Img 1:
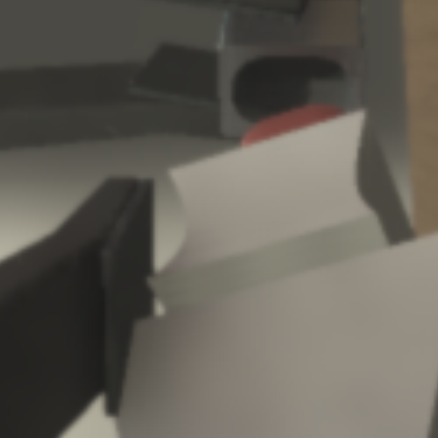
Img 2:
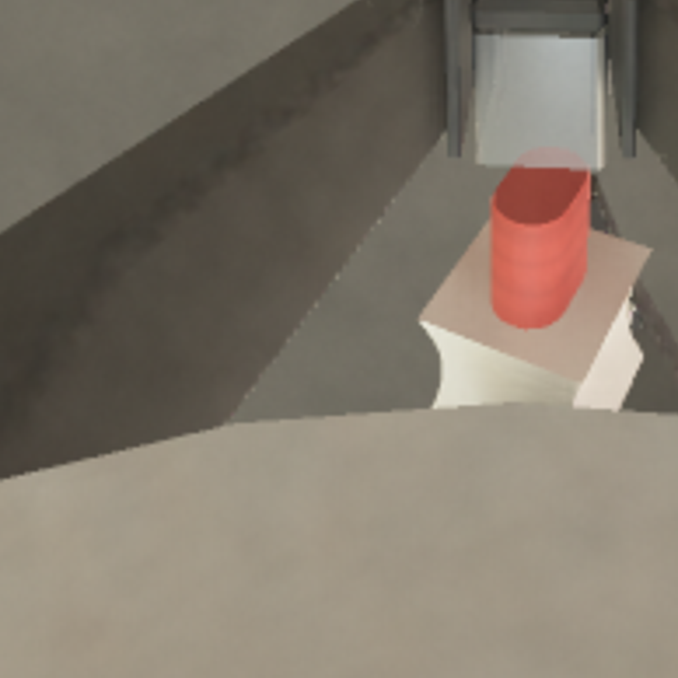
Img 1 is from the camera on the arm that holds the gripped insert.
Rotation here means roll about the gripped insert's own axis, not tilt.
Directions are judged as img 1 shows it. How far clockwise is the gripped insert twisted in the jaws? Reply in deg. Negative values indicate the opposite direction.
-20
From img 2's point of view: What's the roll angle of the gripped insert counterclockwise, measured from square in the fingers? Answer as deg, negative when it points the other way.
-20
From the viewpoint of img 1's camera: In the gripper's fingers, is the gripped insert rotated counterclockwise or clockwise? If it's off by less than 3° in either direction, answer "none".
Counterclockwise
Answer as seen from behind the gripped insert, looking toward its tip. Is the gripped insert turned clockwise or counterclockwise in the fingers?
Counterclockwise
